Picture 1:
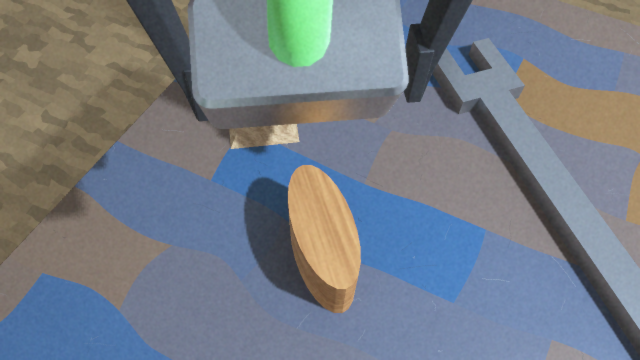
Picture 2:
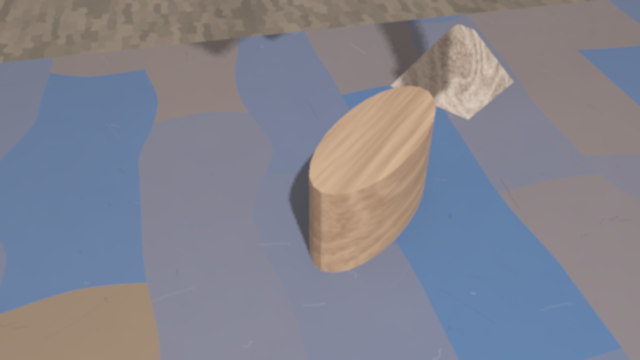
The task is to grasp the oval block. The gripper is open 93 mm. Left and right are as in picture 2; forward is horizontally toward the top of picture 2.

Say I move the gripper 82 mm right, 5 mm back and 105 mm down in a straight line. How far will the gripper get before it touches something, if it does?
All the way
